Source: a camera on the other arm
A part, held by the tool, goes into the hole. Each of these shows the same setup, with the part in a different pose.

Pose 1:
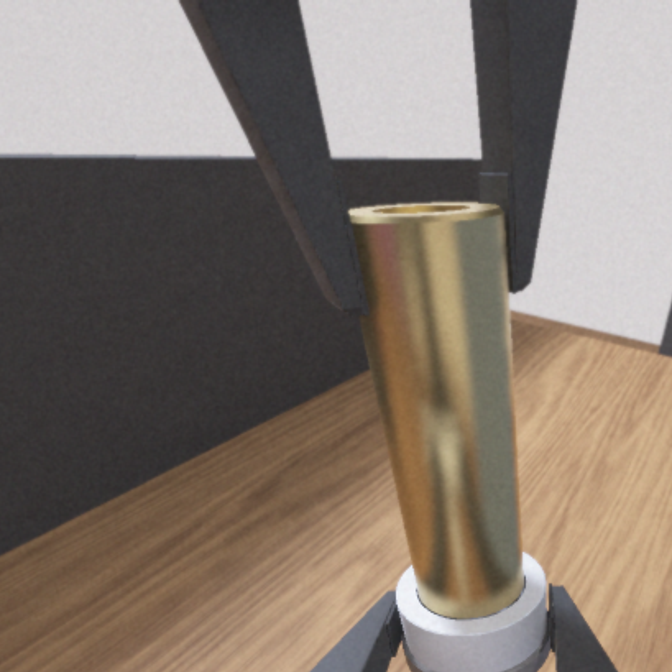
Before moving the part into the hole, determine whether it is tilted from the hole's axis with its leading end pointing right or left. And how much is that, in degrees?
0 deg
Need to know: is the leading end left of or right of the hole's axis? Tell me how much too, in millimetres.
0.0 mm
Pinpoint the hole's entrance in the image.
(471, 583)
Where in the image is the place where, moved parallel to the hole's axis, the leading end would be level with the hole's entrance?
(471, 583)
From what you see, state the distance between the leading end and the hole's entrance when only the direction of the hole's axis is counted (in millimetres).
0.2

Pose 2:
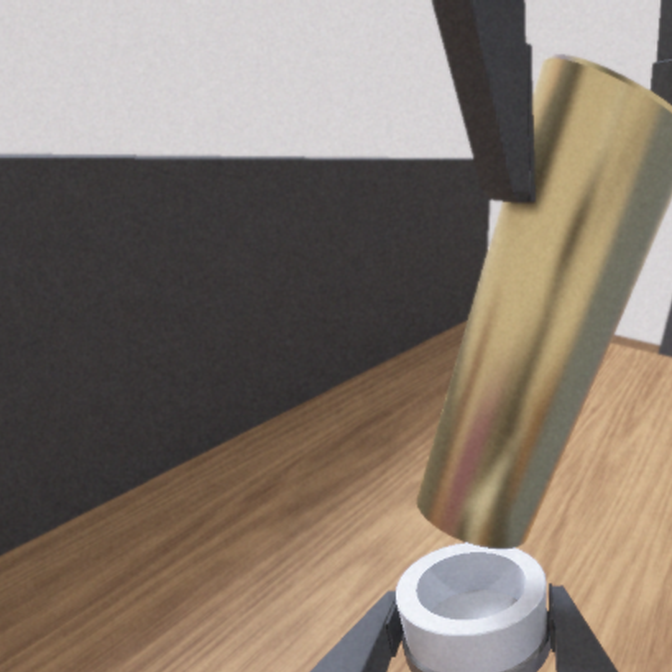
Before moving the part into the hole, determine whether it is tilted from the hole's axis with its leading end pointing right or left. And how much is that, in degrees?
23 deg left
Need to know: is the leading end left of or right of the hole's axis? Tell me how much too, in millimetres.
3.1 mm right
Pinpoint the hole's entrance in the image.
(471, 583)
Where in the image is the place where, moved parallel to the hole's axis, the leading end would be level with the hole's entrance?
(481, 582)
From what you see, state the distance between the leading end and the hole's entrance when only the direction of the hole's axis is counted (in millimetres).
22.6

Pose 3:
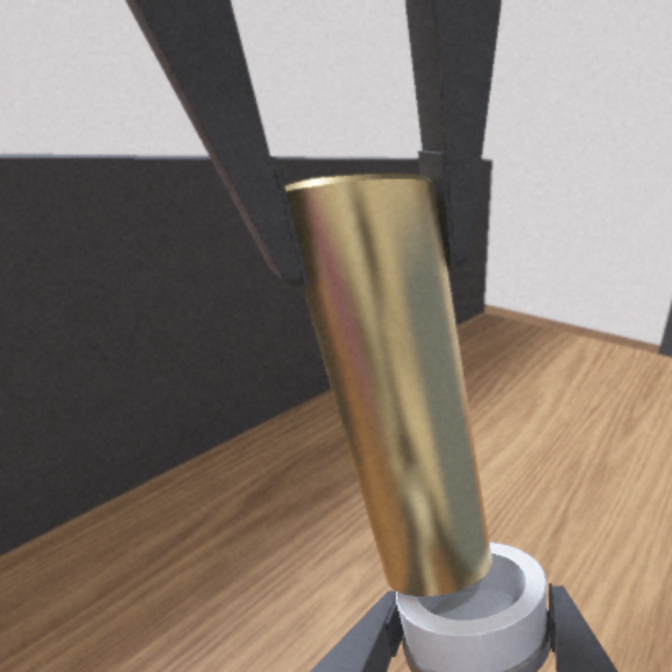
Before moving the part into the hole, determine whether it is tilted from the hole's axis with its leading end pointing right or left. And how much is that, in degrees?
2 deg right
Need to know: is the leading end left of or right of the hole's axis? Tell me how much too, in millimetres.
8.4 mm left
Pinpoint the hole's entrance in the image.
(471, 583)
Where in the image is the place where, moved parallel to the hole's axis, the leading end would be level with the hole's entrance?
(441, 579)
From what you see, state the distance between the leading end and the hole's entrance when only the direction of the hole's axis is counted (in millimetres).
4.4

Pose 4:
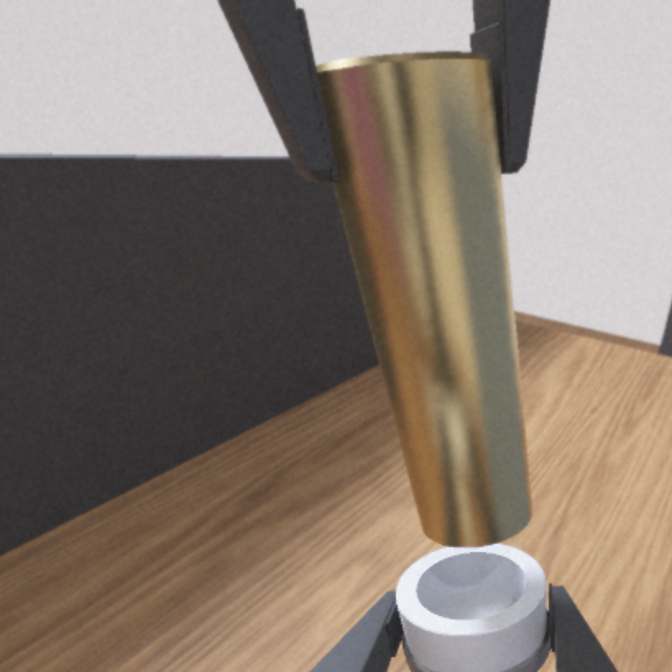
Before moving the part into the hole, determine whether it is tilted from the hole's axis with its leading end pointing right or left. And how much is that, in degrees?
3 deg right
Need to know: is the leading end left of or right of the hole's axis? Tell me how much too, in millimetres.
4.0 mm right
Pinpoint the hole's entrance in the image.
(471, 583)
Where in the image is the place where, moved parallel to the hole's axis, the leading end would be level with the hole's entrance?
(483, 573)
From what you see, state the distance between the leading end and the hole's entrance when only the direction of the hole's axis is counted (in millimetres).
20.3

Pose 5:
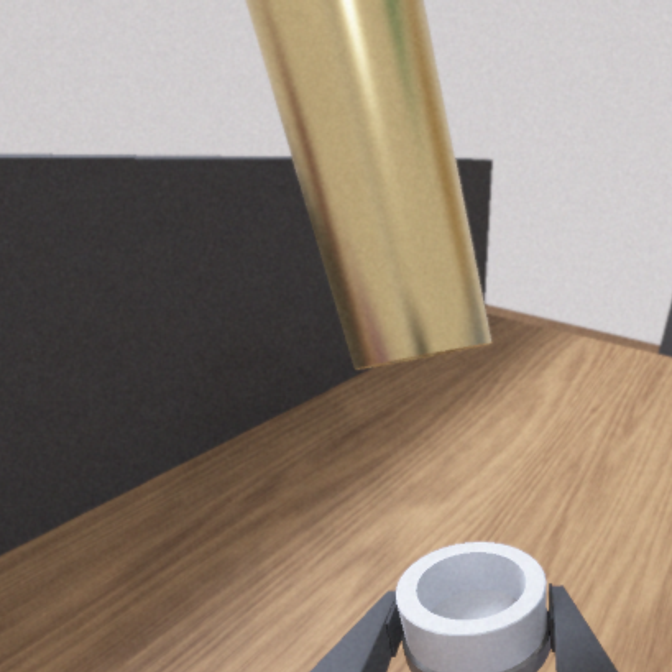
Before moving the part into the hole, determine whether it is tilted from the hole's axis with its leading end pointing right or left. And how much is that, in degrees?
6 deg right
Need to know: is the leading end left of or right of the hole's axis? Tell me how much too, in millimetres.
3.7 mm left
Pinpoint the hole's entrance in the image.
(471, 583)
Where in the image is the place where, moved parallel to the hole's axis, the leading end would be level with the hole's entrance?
(457, 576)
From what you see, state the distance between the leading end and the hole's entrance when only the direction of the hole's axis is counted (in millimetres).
62.9

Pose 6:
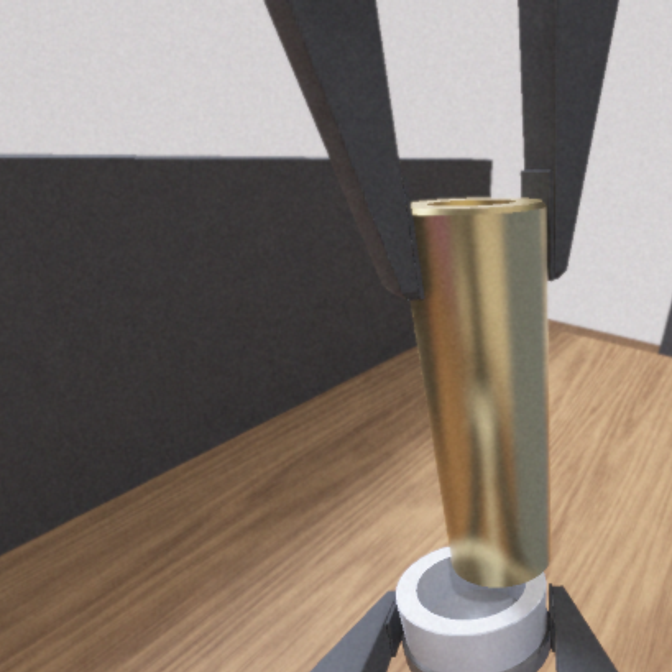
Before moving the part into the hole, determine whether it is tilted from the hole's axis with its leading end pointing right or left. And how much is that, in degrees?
0 deg
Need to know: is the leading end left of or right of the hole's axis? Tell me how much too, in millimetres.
9.9 mm right
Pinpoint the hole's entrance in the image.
(471, 583)
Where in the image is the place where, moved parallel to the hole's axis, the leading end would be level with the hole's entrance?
(501, 556)
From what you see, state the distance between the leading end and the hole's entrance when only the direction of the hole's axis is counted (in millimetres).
0.2

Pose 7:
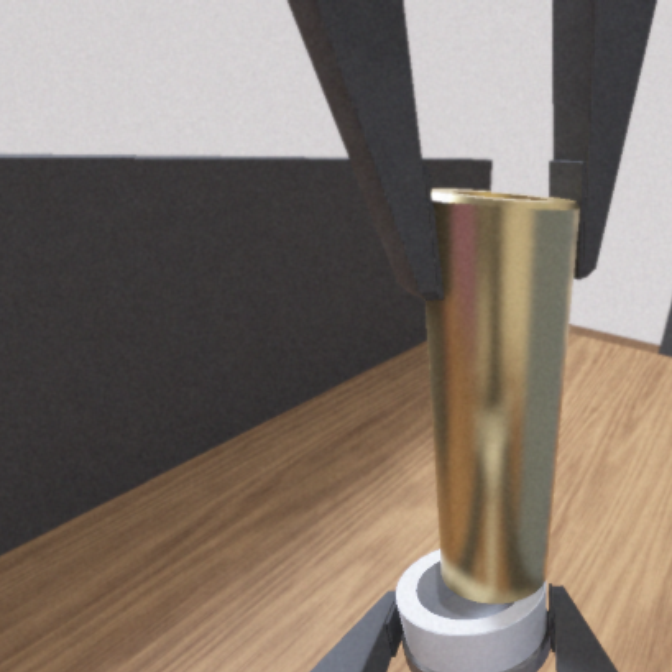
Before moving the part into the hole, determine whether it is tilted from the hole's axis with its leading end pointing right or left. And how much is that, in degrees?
5 deg left
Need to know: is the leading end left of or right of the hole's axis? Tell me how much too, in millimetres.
7.2 mm right
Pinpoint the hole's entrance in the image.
(471, 583)
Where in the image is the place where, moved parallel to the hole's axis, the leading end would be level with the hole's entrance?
(495, 575)
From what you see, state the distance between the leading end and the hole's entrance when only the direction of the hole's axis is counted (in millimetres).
2.0

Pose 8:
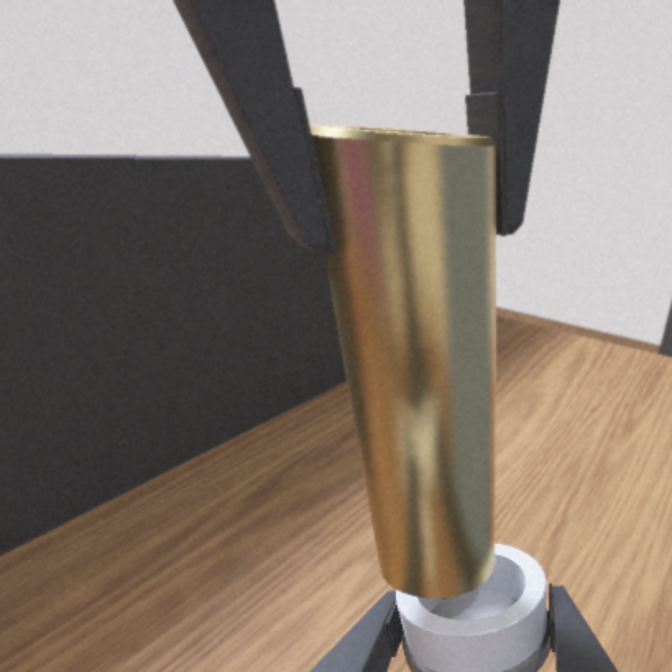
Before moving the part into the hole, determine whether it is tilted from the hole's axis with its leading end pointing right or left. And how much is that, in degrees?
4 deg left
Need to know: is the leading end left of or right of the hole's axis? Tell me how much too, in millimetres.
8.2 mm left
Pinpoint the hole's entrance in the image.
(471, 583)
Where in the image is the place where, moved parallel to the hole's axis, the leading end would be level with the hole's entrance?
(444, 593)
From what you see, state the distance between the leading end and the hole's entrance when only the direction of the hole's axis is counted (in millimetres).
11.5
